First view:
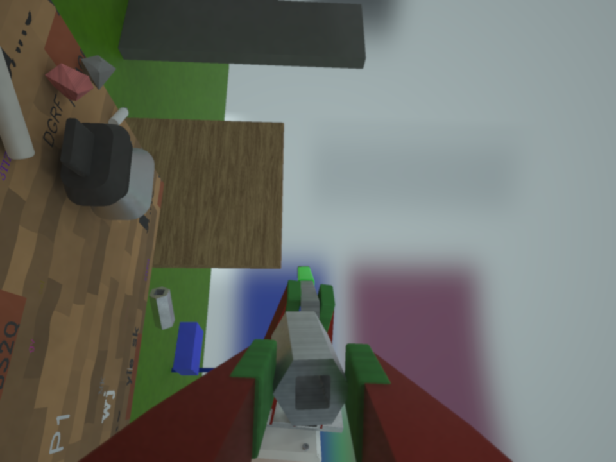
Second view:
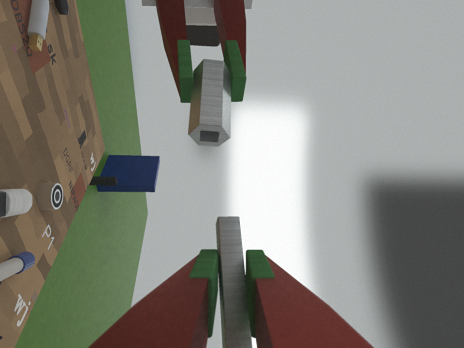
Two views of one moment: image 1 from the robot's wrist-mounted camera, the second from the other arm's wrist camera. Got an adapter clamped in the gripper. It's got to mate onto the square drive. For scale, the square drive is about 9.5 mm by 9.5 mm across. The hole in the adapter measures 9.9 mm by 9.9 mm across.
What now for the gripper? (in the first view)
Swing the adapter's tail end 4° left and 5° toward the top of the picture, pivoting on its leading end. Move the adapter 5.9 mm right. Then guide it straight on.
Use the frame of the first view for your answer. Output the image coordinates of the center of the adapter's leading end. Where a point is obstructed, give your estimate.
(299, 334)
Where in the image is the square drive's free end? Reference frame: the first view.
(310, 310)
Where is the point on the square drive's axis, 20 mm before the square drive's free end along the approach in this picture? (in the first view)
(311, 319)
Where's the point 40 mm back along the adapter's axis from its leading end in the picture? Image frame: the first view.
(311, 384)
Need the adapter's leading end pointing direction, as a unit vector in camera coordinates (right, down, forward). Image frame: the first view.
[-0.10, -0.09, 0.99]
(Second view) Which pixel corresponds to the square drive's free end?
(227, 220)
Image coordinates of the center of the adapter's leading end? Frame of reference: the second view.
(209, 136)
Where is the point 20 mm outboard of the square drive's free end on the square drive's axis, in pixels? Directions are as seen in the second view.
(224, 180)
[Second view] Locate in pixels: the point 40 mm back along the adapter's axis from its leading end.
(212, 78)
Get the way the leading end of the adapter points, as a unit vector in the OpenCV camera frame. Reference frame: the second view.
[0.00, 0.89, -0.45]
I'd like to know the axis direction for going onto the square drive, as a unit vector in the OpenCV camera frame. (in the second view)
[0.08, 0.86, -0.51]
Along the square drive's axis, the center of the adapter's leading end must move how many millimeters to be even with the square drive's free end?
46.6 mm
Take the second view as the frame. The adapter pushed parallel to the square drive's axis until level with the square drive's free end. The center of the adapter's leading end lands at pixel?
(213, 221)
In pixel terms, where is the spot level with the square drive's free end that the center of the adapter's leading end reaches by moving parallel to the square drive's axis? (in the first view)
(298, 309)
